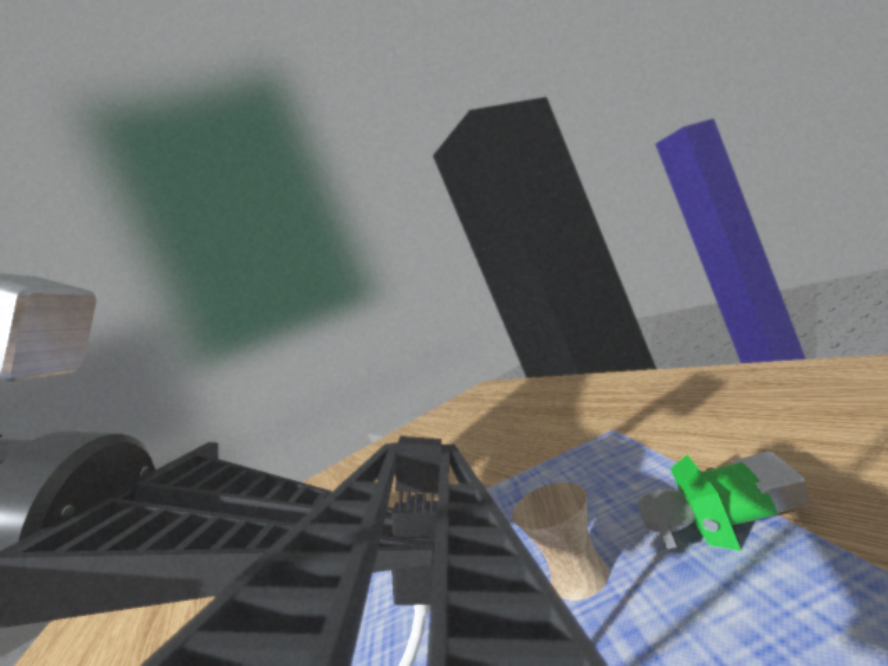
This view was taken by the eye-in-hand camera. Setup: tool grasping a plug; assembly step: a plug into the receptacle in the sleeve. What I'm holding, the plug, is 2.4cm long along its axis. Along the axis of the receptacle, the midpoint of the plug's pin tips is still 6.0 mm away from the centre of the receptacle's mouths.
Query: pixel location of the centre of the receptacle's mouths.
(415, 506)
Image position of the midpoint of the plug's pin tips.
(415, 509)
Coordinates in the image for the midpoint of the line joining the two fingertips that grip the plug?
(420, 450)
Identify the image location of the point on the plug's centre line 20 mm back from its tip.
(419, 451)
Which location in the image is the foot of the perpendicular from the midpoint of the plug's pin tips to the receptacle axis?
(414, 490)
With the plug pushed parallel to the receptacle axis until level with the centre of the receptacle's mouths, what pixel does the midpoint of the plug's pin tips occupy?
(416, 527)
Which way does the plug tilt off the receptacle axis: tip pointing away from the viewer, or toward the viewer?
Away
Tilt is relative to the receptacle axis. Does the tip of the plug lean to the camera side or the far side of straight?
It leans to the far side, by 8°.
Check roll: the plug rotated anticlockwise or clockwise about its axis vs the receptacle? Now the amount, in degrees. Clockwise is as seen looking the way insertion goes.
0°
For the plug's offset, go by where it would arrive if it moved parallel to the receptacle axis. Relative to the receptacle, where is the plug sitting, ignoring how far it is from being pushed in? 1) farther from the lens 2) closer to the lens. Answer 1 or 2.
2
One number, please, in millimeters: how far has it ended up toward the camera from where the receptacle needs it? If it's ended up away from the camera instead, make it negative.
+15 mm
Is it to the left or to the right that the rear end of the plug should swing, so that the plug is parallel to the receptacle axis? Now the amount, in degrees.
Left, 7°
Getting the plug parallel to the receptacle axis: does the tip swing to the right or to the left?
Right
